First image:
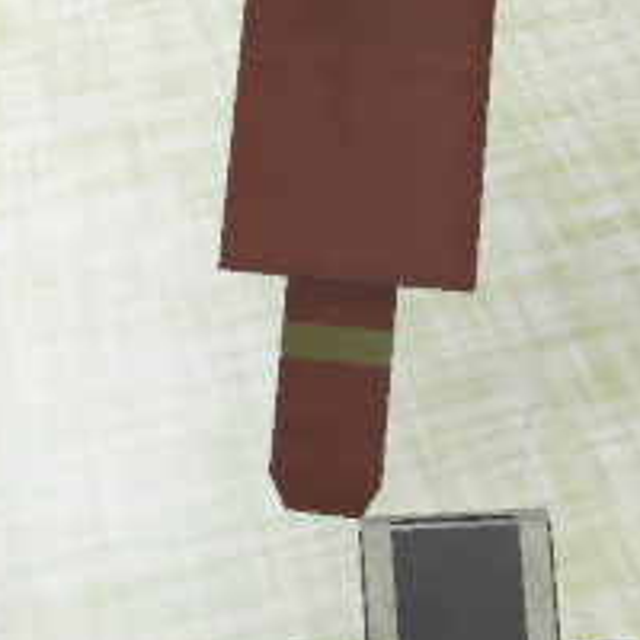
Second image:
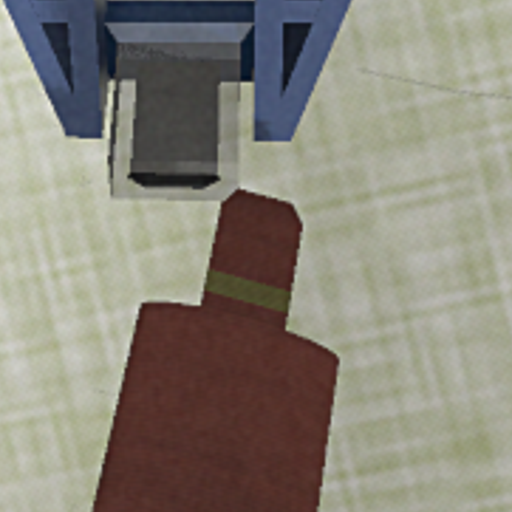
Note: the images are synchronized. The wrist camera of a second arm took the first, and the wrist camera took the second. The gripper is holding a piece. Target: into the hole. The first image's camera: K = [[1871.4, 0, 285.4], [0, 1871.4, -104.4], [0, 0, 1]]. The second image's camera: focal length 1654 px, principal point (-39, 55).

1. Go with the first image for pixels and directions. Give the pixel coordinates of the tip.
(324, 514)
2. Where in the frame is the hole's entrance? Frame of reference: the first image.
(454, 519)
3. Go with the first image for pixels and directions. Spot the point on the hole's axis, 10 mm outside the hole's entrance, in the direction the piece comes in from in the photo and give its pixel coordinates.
(443, 372)
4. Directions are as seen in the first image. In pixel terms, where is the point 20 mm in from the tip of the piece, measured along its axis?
(348, 230)
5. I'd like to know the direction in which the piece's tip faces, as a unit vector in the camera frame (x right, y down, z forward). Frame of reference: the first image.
[-0.09, 0.97, -0.22]
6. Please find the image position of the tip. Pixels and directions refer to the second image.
(264, 197)
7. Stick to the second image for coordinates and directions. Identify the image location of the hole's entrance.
(173, 181)
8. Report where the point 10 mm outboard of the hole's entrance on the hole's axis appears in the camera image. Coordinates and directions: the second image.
(169, 257)
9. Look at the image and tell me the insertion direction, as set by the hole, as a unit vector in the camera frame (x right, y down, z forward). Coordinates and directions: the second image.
[0.13, -0.70, 0.70]
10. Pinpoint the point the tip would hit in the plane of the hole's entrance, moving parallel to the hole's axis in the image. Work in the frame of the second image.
(264, 194)
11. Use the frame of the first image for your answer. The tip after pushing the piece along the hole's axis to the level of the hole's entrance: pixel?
(324, 521)
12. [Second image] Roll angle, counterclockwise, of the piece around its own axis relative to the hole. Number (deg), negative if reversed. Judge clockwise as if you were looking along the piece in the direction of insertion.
-13
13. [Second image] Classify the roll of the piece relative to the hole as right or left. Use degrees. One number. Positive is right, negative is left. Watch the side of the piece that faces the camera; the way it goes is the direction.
+13
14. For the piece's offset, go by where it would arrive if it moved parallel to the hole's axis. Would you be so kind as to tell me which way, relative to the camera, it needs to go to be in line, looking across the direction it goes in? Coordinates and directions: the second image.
Toward the camera
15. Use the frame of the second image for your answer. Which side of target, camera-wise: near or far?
Far.
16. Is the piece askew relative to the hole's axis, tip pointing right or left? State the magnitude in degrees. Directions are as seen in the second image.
8° right
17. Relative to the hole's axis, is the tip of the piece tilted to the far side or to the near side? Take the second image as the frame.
Near side
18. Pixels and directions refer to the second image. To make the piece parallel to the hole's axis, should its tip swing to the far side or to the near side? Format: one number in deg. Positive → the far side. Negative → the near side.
+4
